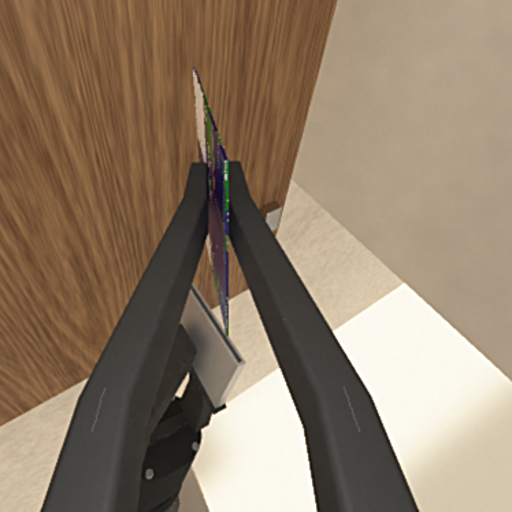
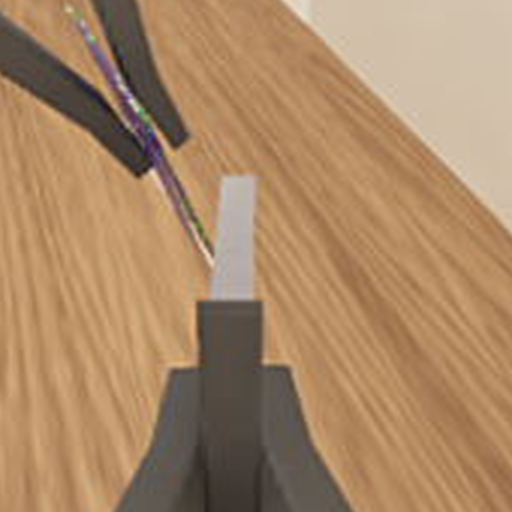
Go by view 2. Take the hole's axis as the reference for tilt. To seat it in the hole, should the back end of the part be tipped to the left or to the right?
right

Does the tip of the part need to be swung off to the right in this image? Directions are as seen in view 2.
No.

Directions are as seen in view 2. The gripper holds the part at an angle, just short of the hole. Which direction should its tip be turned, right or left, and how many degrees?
Left, 20.1 degrees

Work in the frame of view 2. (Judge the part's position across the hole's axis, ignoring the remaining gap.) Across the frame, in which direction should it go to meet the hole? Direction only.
right

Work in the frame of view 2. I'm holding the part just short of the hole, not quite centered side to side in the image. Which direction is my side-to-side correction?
Rightward.

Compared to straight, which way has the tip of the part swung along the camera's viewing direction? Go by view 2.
Toward the camera

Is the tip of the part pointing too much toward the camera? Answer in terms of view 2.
Yes

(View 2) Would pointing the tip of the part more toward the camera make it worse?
Yes

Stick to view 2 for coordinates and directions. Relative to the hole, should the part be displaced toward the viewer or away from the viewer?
Away from the viewer

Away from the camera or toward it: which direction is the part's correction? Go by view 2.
Away from the camera.
